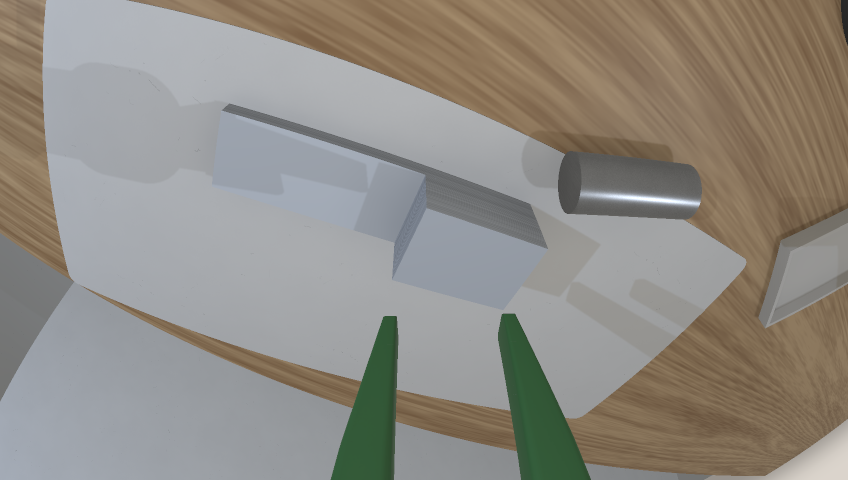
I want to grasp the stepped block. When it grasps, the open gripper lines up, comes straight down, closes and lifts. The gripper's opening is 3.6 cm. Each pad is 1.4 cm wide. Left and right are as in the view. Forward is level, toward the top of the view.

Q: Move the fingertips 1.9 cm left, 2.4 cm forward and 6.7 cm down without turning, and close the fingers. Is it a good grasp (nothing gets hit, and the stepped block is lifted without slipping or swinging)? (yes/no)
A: no
